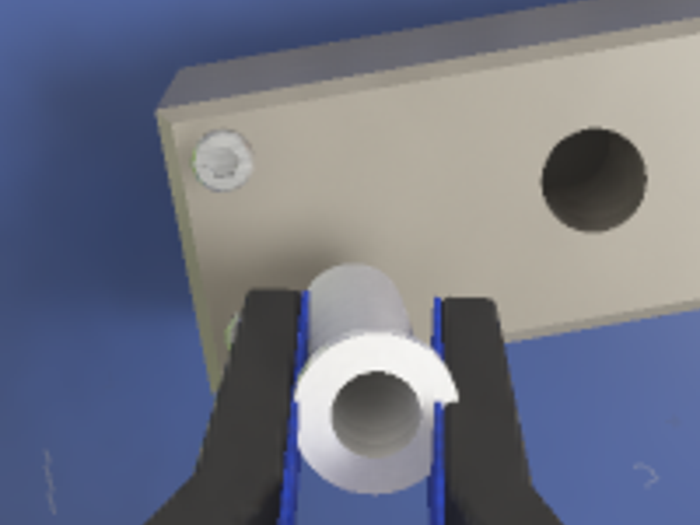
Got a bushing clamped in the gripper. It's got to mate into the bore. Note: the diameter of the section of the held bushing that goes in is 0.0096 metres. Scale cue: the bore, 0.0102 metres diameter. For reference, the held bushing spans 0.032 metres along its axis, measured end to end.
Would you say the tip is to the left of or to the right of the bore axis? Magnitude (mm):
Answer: Left, 23.2 mm
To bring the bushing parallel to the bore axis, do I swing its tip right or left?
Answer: Right
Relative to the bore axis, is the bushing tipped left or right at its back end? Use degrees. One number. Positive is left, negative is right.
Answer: -2
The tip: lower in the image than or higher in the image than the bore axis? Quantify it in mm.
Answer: Lower, 11.3 mm
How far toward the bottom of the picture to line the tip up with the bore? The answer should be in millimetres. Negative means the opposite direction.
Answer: -11.3
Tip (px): (352,313)
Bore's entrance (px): (594,180)
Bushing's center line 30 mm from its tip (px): (374,407)
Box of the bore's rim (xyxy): [541, 128, 646, 232]
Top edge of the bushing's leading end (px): (351,263)
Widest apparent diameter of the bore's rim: 107 px
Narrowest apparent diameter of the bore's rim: 103 px
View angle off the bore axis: 13°
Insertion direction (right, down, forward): [-0.07, -0.21, 0.98]
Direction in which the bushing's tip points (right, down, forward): [-0.11, -0.21, 0.97]
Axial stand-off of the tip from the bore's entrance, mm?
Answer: Can't tell exactly from nearly end-on: probably 0 to 20 mm. A side view would help.
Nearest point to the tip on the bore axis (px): (601,190)
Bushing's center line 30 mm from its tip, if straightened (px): (358,406)
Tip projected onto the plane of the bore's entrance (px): (351,300)
